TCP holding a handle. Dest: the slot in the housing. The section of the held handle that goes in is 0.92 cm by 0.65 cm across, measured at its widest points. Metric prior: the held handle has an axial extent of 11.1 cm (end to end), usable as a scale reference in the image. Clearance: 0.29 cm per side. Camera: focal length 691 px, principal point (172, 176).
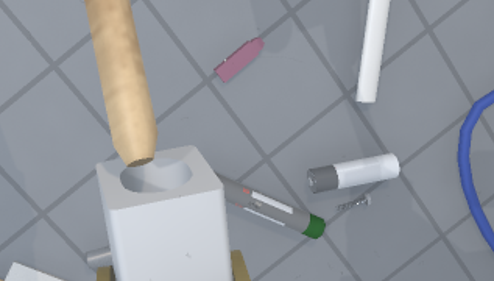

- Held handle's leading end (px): (140, 162)
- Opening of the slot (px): (155, 174)
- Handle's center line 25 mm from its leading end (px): (111, 24)
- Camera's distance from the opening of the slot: 12.1 cm
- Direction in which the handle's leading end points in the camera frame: [0.21, 0.96, -0.18]
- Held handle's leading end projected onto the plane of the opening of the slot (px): (143, 184)
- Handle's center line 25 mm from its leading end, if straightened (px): (117, 12)
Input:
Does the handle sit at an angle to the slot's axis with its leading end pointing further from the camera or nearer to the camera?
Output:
Nearer
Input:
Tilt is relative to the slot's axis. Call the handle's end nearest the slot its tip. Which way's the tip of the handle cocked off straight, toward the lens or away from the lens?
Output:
Toward
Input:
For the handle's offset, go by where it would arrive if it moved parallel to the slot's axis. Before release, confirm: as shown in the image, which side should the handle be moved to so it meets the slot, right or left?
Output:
Right
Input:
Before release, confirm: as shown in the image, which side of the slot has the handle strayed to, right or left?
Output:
Left
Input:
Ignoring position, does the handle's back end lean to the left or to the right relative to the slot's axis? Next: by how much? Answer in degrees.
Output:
Left, 3.4°
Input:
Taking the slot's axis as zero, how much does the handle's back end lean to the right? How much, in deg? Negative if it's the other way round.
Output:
-3.4
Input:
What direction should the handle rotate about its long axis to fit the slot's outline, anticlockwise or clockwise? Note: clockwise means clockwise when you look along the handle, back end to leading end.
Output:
Clockwise
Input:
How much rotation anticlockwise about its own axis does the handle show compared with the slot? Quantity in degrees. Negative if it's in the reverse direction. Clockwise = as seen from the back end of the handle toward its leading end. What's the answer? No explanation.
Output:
22.6
